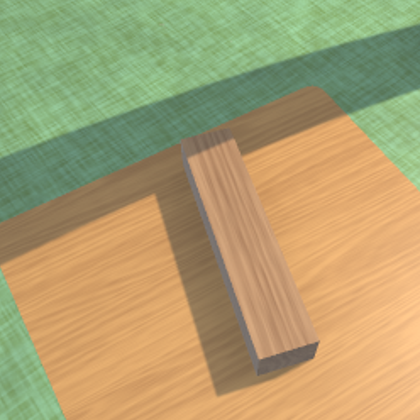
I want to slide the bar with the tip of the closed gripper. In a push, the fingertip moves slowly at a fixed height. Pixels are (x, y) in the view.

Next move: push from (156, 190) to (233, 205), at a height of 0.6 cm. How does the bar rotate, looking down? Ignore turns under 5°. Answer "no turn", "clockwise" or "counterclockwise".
clockwise
